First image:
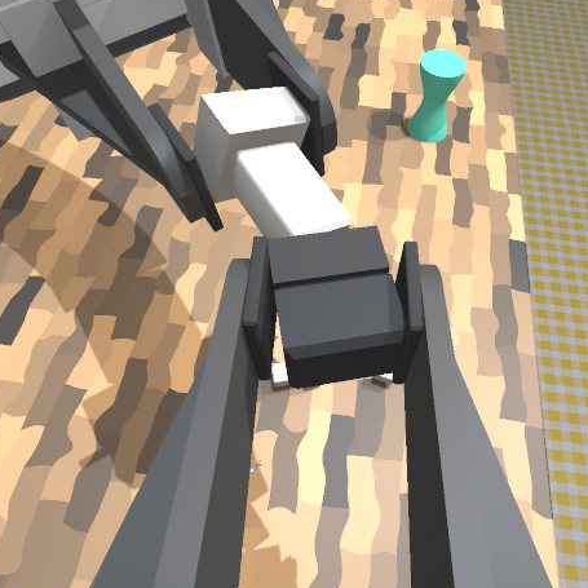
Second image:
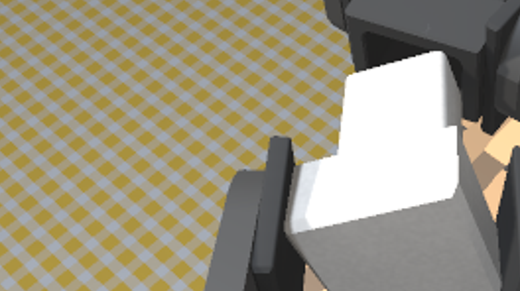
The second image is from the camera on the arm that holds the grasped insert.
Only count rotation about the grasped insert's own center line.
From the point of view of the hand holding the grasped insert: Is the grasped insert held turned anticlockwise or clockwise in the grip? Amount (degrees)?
21° anticlockwise
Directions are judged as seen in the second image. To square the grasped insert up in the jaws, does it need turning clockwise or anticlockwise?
clockwise
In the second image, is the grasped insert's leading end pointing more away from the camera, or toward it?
away
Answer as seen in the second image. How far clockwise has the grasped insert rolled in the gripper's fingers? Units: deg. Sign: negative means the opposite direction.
-21
